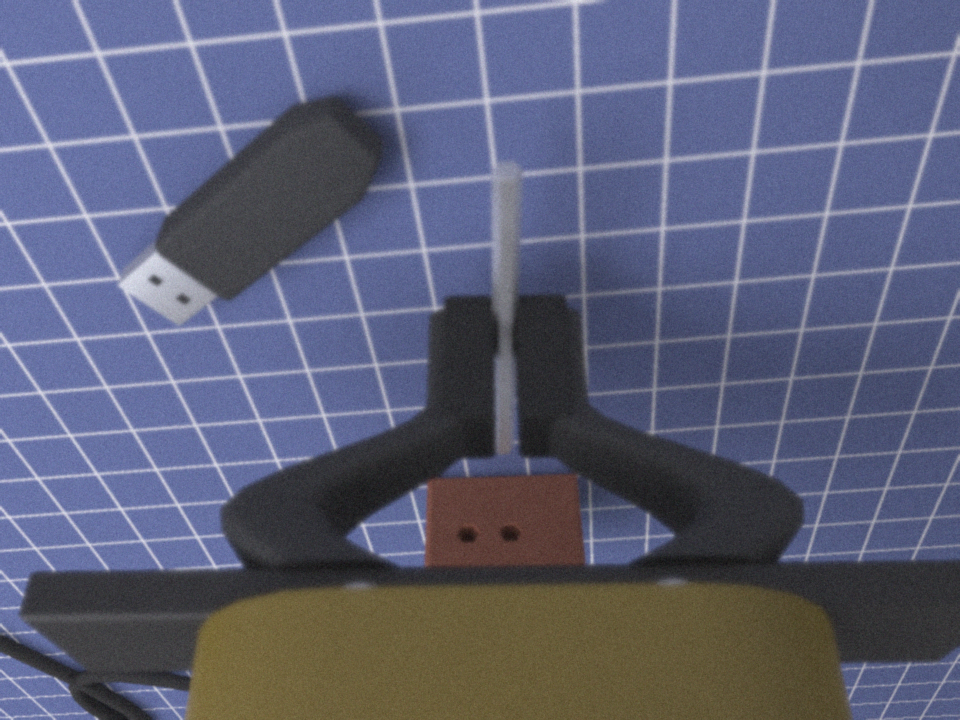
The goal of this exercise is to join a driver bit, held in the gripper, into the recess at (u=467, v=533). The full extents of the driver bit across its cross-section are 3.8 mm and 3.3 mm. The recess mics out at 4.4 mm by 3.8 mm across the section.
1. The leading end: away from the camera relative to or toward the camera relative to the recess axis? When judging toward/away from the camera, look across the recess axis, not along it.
Away
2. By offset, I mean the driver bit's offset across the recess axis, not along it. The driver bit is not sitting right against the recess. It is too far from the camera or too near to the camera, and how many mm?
Too far from the camera, by 4.0 mm.
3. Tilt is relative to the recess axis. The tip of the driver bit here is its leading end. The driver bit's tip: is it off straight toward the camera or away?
Away, by 9°.
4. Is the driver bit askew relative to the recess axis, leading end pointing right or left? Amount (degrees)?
1 degree left
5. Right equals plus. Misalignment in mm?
7.8 mm
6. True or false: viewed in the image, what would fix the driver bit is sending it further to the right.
False
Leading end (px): [503, 447]
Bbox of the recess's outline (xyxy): [457, 525, 478, 541]
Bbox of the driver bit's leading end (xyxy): [493, 439, 513, 454]
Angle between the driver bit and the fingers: 90 degrees
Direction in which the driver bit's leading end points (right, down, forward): [0.01, 0.56, 0.83]
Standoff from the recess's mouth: 21.9 mm
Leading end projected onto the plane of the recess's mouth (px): [505, 514]
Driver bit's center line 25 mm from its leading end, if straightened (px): [500, 352]
